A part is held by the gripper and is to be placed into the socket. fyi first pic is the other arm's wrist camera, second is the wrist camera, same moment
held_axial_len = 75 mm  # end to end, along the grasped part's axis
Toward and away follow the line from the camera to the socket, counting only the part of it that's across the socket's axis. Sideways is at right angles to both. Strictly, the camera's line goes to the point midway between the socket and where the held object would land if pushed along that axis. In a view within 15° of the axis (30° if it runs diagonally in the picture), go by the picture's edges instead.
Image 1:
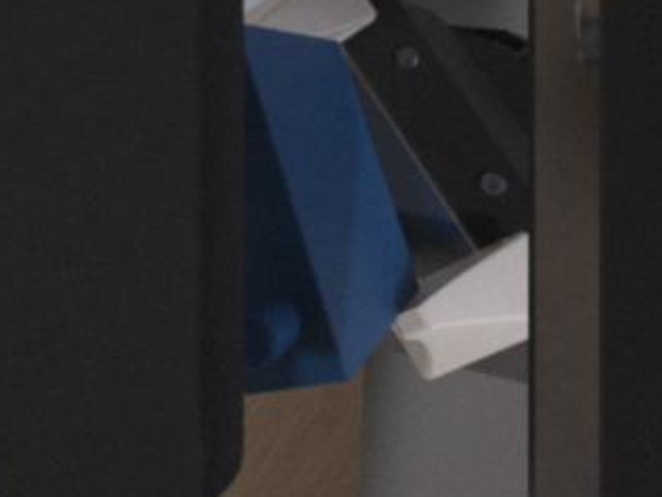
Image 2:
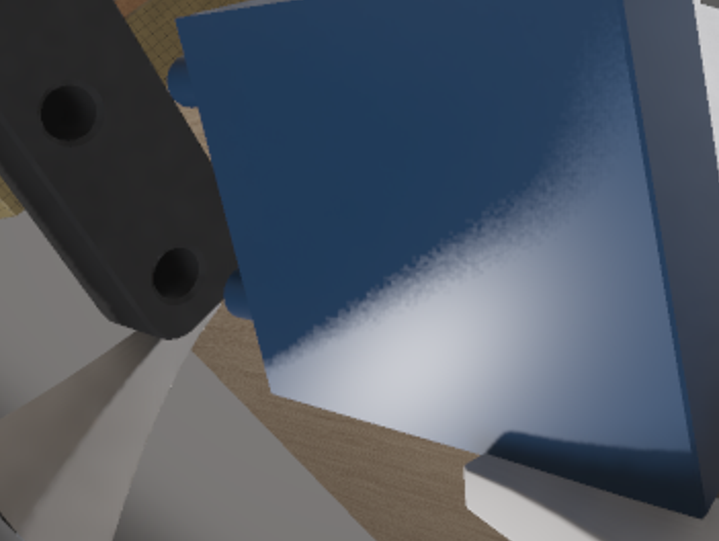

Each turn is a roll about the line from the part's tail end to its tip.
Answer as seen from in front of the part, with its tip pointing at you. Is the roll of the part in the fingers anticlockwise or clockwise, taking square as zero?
Clockwise

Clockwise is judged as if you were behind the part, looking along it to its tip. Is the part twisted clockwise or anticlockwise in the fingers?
Anticlockwise

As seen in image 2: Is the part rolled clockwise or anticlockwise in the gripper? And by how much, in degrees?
Anticlockwise, 15°
